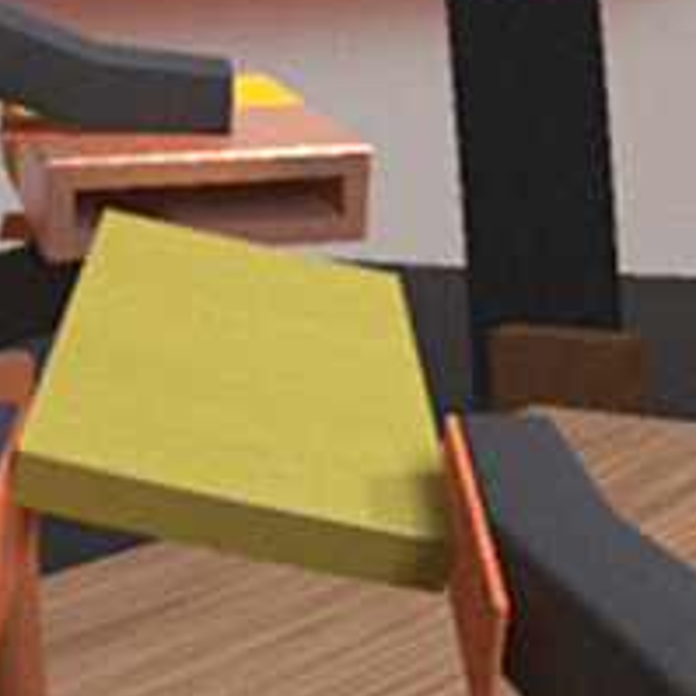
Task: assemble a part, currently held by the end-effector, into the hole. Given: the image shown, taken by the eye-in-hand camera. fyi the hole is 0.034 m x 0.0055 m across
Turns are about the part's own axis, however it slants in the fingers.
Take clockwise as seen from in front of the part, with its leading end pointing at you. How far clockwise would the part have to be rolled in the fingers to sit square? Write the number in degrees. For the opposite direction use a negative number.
12
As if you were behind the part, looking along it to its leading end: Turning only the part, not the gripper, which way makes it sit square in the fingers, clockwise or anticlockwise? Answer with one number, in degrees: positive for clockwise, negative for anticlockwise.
-12
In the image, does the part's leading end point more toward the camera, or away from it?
Away
